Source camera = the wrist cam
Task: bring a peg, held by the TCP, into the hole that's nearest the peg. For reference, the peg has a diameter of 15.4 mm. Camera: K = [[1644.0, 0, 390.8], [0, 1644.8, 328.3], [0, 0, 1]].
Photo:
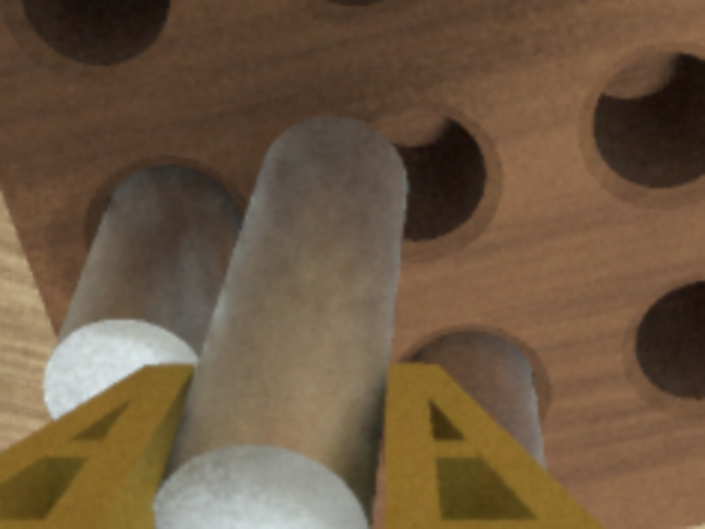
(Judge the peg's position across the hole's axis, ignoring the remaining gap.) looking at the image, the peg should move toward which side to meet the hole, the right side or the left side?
the right side
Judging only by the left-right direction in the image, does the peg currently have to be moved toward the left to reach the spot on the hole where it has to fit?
No
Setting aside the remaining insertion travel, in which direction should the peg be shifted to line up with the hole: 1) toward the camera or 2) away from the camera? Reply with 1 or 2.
2
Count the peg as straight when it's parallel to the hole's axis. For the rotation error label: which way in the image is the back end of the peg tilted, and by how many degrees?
Left, 2.8°
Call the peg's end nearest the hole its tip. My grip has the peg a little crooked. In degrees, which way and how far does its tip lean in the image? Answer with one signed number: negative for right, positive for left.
-2.8°
